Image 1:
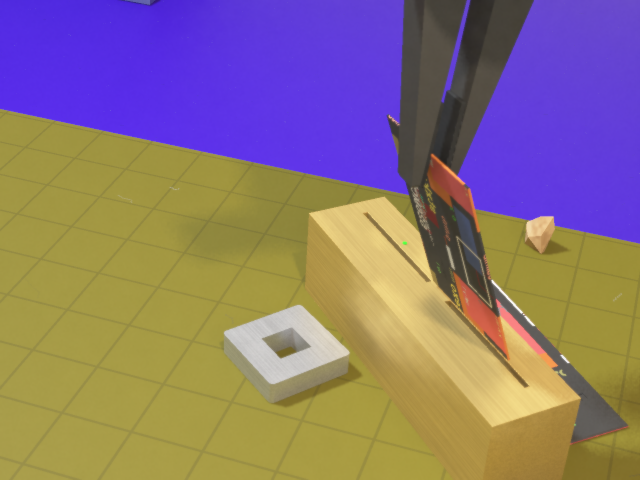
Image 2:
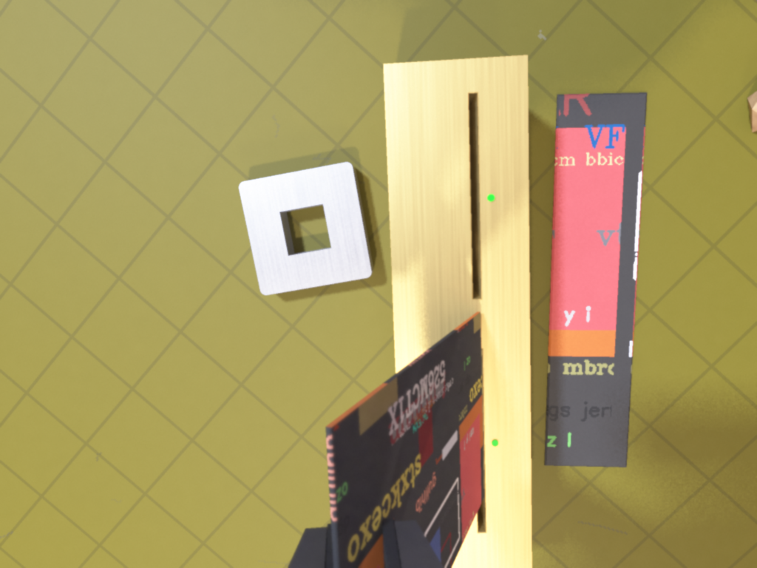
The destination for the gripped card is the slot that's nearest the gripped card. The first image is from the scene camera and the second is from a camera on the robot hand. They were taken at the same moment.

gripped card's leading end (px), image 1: [470, 318]
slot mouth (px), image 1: [485, 341]
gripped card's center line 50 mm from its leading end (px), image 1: [445, 225]
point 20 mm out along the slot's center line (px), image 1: [492, 299]
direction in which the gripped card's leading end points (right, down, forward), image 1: [0.26, 0.71, 0.66]
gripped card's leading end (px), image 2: [480, 406]
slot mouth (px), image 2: [480, 442]
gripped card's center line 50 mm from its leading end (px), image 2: [423, 490]
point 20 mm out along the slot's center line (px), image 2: [489, 476]
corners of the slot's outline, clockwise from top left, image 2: [474, 349], [482, 349], [486, 532], [477, 532]
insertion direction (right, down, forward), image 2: [0.06, -0.13, 0.99]
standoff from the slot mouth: 2.3 mm
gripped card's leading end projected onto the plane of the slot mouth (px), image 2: [479, 403]
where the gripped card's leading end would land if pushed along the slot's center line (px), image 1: [469, 323]
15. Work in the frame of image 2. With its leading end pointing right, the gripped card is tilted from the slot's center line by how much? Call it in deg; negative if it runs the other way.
+19.1
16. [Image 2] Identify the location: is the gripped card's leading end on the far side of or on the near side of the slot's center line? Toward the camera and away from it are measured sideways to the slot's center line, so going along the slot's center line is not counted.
near side
